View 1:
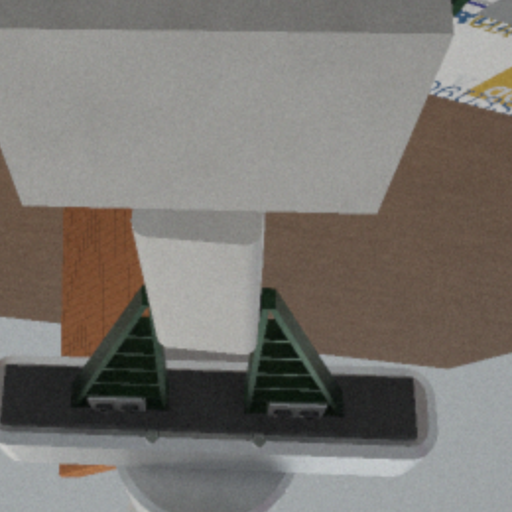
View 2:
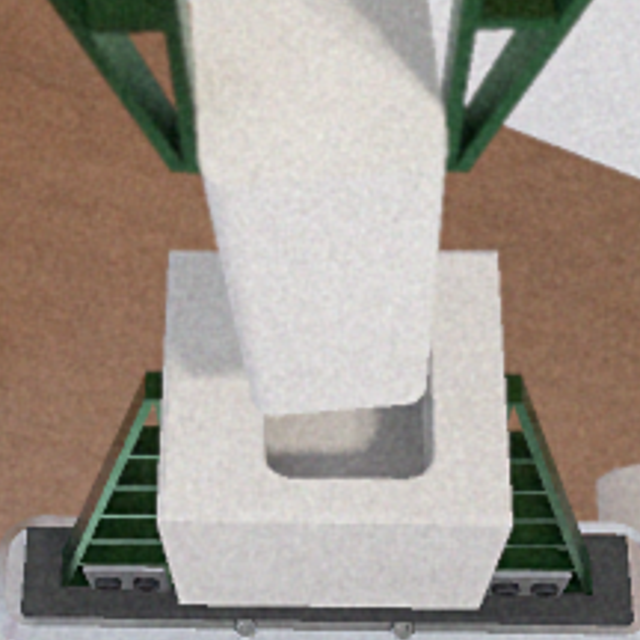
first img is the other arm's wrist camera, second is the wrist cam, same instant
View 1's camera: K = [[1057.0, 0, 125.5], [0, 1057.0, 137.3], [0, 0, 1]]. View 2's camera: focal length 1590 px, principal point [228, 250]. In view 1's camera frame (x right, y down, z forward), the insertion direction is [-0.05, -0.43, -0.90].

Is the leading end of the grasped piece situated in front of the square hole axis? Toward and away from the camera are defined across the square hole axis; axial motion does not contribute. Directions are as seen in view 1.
Yes

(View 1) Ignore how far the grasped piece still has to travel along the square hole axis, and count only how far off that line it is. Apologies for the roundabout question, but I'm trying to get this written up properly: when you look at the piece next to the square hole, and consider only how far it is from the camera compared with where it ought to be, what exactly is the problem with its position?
It's too close to the camera

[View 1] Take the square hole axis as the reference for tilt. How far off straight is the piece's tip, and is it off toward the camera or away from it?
2°, away from the camera

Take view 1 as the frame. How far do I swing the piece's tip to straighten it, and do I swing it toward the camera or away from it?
2°, toward the camera

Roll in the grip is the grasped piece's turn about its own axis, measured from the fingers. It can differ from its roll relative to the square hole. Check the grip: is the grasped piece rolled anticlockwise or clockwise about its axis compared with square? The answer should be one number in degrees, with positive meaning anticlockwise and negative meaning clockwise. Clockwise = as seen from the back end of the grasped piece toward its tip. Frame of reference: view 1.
5

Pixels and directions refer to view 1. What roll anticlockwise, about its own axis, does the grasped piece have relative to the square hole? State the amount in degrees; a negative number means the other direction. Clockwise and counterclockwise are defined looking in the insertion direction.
5

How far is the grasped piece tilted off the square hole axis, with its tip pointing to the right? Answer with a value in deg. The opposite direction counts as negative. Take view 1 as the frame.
-2

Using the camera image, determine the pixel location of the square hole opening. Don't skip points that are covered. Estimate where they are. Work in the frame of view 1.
[185, 97]

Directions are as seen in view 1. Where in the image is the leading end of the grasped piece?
[200, 181]

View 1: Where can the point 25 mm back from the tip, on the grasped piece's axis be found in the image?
[204, 234]

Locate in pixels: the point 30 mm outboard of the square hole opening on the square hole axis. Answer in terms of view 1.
[185, 174]

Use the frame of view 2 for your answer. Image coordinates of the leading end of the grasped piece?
[333, 327]

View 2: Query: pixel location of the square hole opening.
[347, 396]

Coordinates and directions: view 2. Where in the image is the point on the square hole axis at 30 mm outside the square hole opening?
[353, 315]

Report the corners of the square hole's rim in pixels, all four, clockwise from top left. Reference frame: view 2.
[265, 318], [429, 319], [434, 478], [262, 476]

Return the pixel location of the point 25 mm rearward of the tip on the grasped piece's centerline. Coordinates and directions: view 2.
[327, 250]

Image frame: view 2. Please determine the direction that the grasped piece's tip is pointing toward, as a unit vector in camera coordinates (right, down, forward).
[0.09, 0.41, 0.91]

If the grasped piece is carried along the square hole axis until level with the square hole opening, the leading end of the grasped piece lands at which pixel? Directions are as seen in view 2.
[329, 405]

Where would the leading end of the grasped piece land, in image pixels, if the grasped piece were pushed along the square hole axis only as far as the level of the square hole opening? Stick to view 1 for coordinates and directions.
[202, 106]

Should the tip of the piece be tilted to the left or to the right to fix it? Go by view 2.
The tip should be tilted to the left.

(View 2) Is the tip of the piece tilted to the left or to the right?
The tip is tilted to the right.
